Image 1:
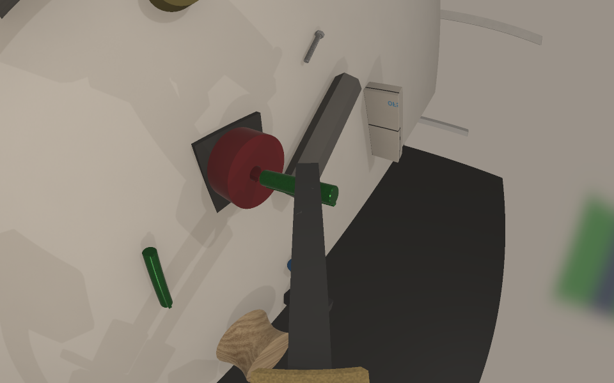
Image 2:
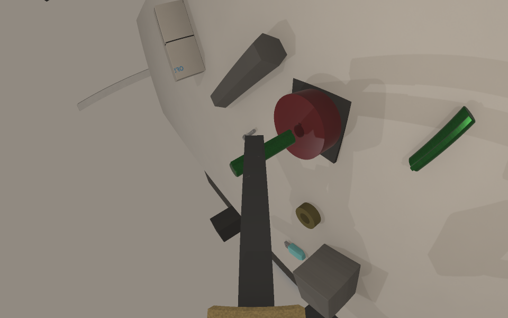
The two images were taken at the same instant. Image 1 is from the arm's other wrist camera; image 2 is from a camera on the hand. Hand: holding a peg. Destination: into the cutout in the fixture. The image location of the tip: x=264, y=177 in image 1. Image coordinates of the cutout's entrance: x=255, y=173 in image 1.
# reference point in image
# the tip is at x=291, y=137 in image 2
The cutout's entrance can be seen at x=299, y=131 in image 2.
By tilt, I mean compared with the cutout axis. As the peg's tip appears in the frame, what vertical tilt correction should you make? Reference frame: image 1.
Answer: Tip tilted up

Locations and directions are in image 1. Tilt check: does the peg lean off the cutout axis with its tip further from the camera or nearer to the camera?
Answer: Further

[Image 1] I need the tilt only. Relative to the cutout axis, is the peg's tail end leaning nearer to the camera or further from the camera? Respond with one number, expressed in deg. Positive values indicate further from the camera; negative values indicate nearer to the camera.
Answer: -4.7

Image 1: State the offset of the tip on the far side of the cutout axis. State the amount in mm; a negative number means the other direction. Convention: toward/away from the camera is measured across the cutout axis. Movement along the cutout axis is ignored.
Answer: -1

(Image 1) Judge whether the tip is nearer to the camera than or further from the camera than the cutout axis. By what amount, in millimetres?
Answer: 1 mm nearer
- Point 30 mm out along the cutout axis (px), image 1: x=301, y=195
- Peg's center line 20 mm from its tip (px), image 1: x=297, y=185
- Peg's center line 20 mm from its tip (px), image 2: x=263, y=153
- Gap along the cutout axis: 7 mm
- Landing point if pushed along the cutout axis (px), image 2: x=299, y=132
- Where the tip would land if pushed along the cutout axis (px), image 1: x=254, y=172

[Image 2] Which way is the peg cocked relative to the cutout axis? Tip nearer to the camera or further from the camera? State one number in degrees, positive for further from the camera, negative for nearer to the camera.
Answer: -8.7

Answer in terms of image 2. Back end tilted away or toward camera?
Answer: away
